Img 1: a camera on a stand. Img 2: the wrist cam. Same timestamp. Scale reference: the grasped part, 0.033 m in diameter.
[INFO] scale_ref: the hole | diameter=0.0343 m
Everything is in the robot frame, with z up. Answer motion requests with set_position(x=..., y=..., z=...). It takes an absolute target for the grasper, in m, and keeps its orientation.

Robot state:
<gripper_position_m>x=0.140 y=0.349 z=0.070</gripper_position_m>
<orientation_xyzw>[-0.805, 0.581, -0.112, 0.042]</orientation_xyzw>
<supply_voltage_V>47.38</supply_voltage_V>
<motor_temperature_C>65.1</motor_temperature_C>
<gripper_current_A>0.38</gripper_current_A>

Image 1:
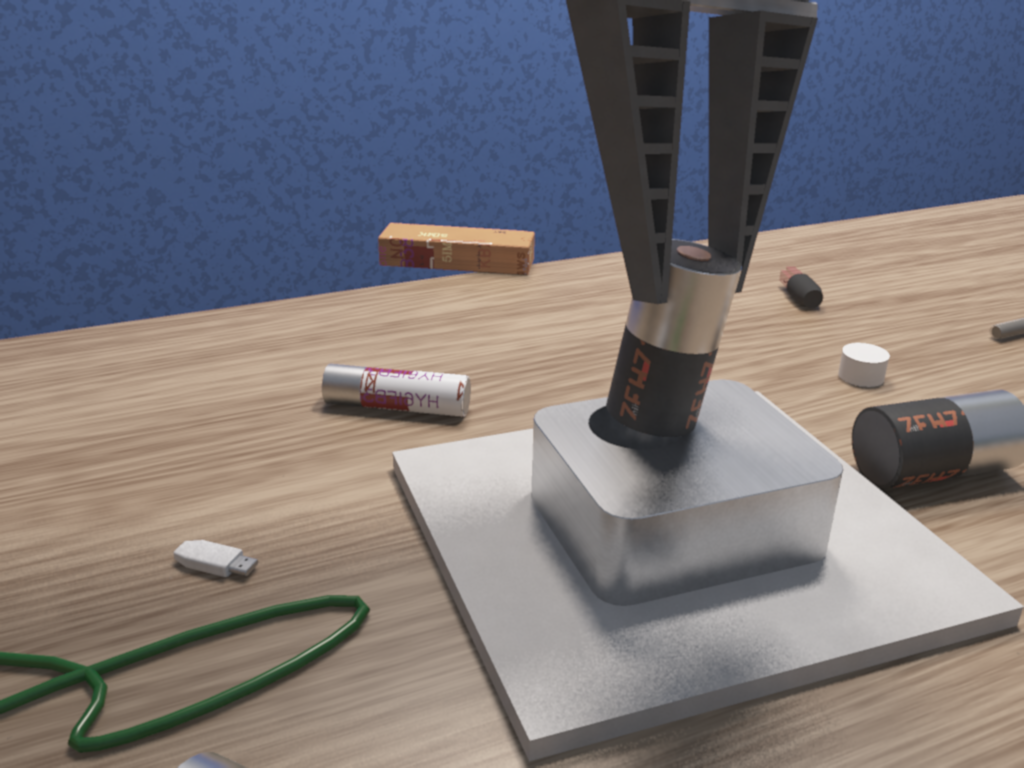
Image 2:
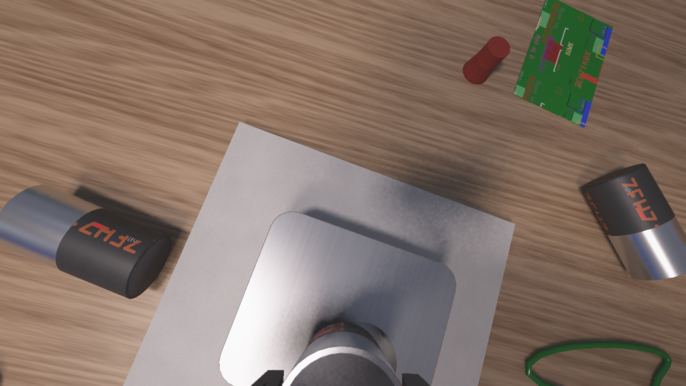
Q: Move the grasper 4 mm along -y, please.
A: set_position(x=0.140, y=0.345, z=0.070)
